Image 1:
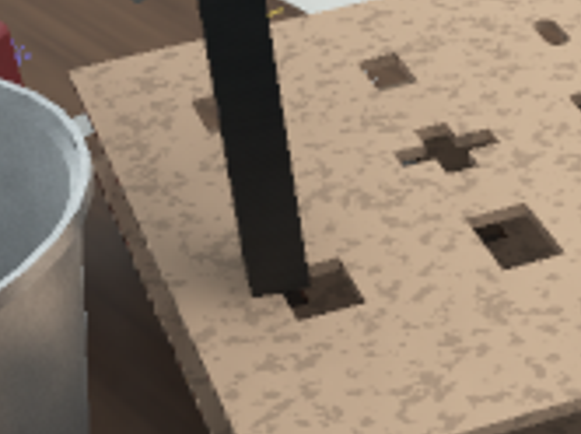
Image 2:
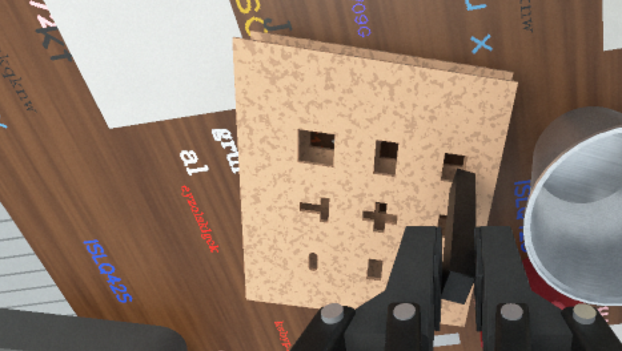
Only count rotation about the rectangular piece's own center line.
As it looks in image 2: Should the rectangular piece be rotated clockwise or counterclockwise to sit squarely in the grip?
Counterclockwise
